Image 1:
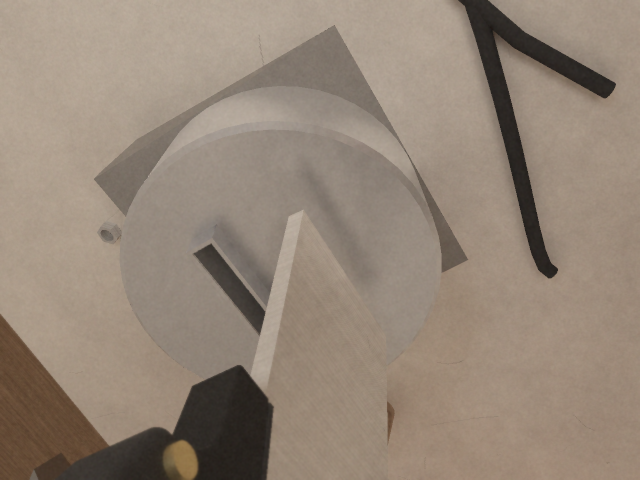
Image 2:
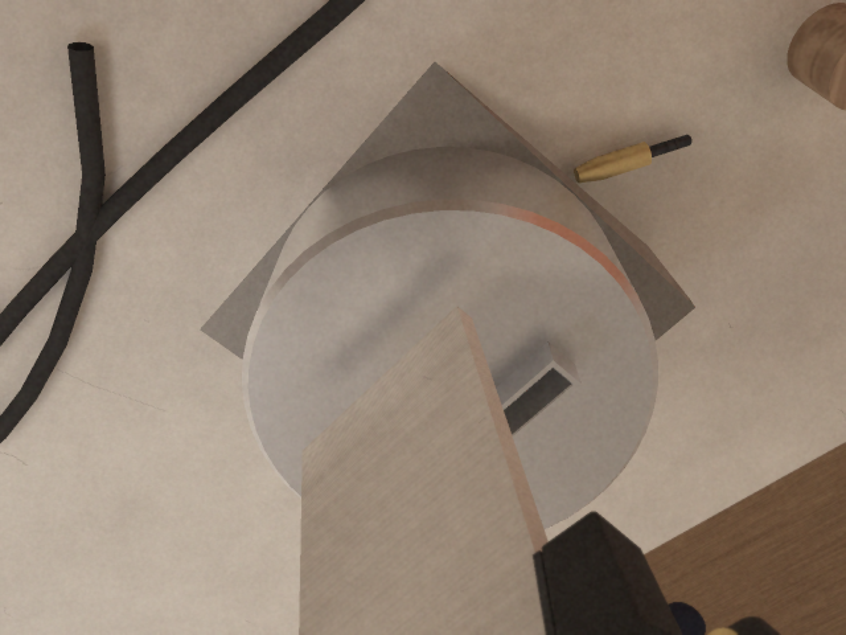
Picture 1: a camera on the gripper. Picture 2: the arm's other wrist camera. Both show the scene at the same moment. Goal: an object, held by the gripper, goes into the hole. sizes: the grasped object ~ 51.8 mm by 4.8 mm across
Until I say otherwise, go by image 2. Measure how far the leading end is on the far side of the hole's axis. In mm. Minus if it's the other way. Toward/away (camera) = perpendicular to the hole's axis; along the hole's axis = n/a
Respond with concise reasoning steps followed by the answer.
Image 2: leading end at x=383, y=386, hole at x=484, y=443
Image 1: leading end at x=340, y=278, hole at x=252, y=311
Let g be the gap along the axis, d the offset away from image 2's camera, and s the offset to the right in image 2
s ≈ -23.7 mm
In image 2 it looks -15.2 mm out along the axis: 0.61 g + 0.79 d + 0.08 s = -15.2
In image 1 it looks 24.2 mm across the axis (right is positive): -1.0 d - 0.06 s = 24.2
Solving: g = 7.7 mm, d = -22.8 mm
Answer: -22.8

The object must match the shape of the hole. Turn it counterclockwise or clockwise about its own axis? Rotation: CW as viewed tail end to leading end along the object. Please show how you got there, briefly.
Across its leading end, its midline runs from x=310, y=454 to x=464, y=311
Matched to the hole, that would run from x=313, y=456 to x=461, y=309
So it's rolled about 2° clockwise
Answer: counterclockwise

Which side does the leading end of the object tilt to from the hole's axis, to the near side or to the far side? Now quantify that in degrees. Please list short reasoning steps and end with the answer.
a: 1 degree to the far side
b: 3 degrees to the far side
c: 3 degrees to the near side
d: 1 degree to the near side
If it were straight, the object would be seen about 33° from end-on
It's seen about 36° from end-on
Its tail end leans 36 - 33 = 3° to the far side, so its leading end points to the near side
Answer: c

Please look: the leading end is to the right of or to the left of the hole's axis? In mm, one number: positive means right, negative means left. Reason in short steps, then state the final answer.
Leading end at x=383, y=386, hole at x=484, y=443
Gap along the axis ≈ 7.7 mm
Pushed straight in, it lands at x=385, y=368
Its miss has a component of 97.0 px left
Scale that way ≈ 4.09 px/mm
Offset = 97.0 / 4.09 = 23.7 mm
Answer: -23.7

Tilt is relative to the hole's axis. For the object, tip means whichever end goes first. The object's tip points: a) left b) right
a

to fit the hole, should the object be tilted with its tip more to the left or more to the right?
right
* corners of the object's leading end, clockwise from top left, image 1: x=288, y=215, x=303, y=209, x=386, y=334, x=372, y=339
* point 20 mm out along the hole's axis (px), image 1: x=245, y=350
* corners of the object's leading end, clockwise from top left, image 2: x=302, y=450, x=456, y=305, x=471, y=317, x=317, y=459
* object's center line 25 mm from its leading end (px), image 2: x=393, y=458
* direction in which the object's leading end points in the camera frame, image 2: [-0.12, -0.51, 0.85]
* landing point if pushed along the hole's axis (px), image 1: x=339, y=265

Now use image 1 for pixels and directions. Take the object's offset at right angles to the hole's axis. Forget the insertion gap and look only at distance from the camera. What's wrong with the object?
Too close to the camera.

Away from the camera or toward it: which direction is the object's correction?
Away from the camera.
